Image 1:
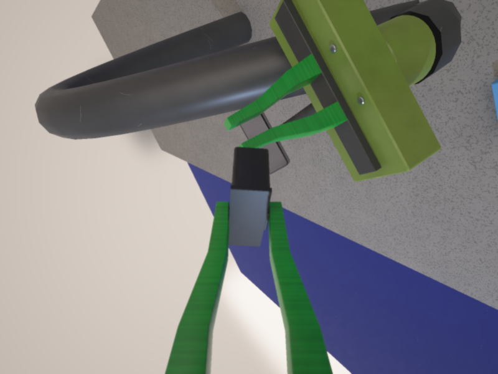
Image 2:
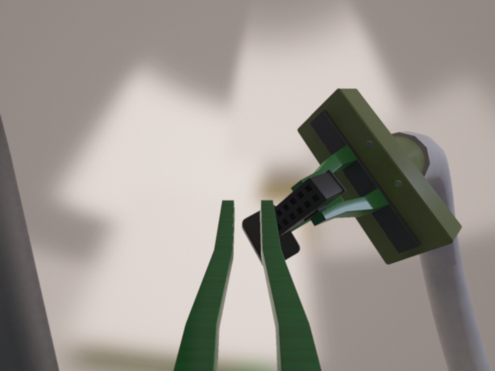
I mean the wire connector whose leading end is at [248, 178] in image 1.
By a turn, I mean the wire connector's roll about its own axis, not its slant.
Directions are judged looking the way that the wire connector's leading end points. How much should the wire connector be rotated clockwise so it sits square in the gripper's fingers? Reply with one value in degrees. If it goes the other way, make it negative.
-4.4

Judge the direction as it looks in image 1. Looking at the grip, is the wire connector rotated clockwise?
yes

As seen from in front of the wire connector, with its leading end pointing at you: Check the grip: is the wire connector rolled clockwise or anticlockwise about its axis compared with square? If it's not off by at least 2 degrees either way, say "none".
anticlockwise

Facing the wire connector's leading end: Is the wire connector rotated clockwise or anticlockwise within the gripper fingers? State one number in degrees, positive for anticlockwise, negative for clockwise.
+4.4
